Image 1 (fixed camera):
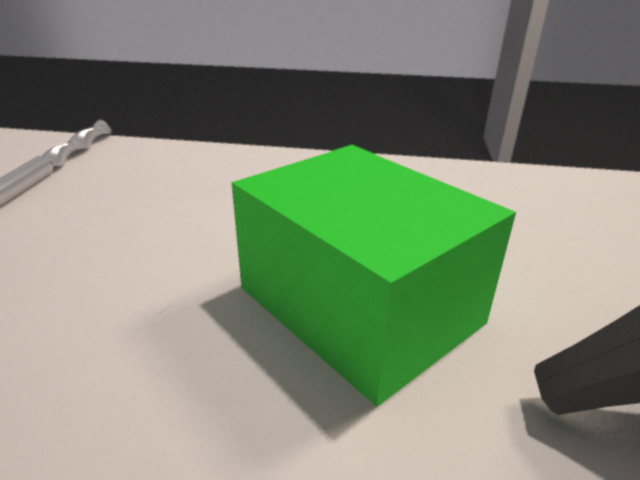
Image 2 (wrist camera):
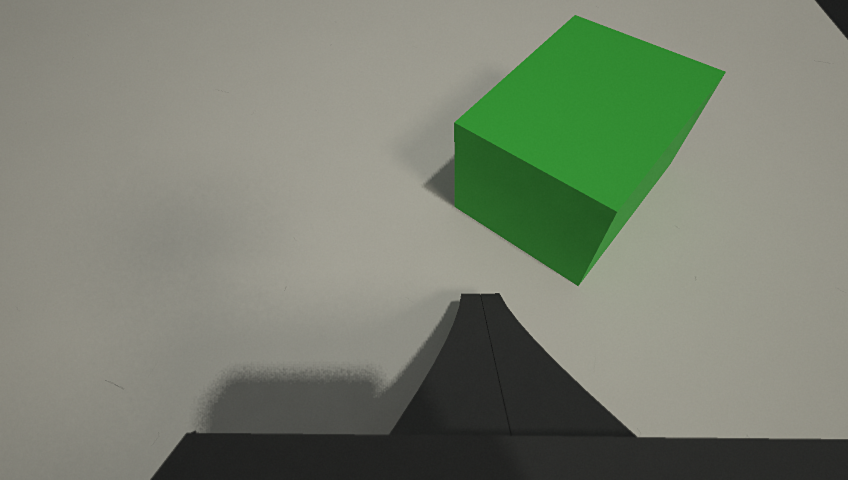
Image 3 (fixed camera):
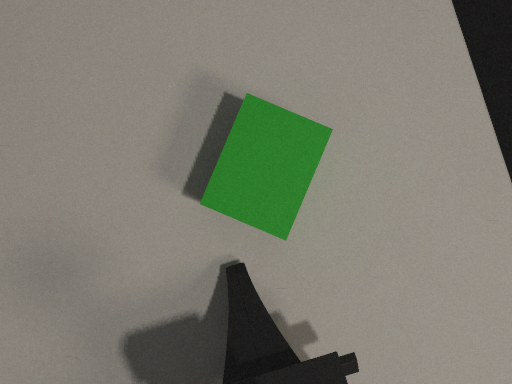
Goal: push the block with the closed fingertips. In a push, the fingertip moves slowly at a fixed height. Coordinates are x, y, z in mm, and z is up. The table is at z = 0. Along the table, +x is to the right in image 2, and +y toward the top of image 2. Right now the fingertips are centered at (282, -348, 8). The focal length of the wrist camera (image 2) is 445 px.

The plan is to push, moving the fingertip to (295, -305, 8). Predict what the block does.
It slides, and turns clockwise by about 10° (seen from above).

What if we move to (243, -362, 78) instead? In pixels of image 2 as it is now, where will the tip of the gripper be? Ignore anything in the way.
(313, 232)

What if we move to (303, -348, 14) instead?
(542, 293)

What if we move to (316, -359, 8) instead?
(583, 329)
